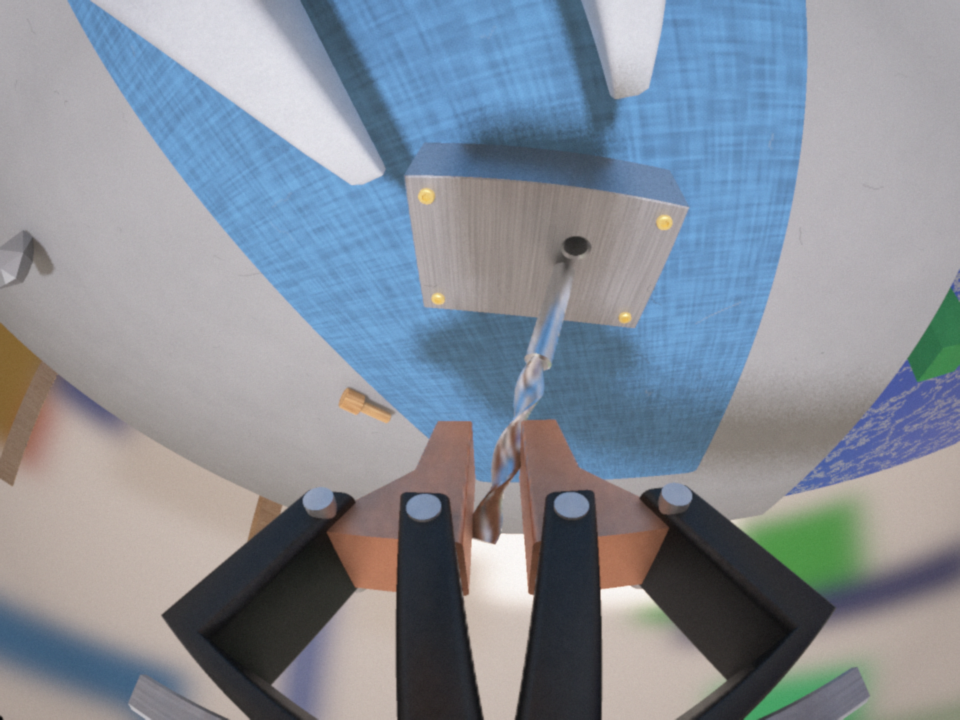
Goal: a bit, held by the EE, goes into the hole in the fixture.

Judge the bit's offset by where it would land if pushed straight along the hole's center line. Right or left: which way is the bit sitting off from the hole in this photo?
left

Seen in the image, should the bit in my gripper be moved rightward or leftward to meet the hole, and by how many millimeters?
Rightward, 4 mm

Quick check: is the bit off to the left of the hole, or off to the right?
It's off to the left.

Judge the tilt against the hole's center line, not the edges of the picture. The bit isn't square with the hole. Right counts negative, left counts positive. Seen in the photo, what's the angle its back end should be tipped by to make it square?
-11.6°

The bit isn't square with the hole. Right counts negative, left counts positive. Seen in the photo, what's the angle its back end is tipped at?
11.6°

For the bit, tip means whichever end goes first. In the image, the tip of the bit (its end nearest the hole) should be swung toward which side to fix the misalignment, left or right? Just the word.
left

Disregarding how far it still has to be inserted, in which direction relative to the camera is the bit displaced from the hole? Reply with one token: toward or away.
away

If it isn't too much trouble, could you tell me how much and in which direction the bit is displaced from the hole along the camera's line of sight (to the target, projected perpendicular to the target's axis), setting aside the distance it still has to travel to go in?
6 mm away from the camera

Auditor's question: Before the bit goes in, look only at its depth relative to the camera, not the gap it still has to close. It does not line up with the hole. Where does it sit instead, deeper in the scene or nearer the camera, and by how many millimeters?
Deeper in the scene, 6 mm
